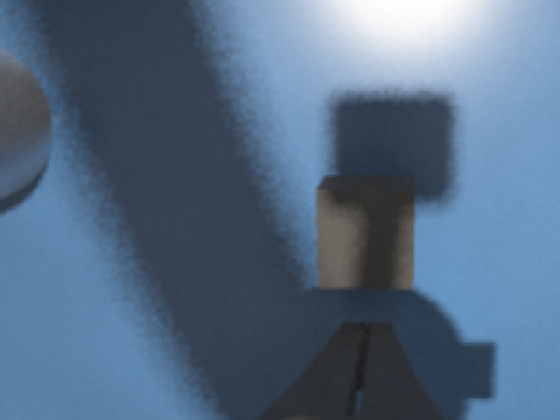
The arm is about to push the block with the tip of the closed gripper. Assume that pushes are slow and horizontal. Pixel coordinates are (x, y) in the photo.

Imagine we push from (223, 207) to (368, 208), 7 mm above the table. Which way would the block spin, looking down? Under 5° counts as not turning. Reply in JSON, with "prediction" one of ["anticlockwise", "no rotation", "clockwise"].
{"prediction": "clockwise"}
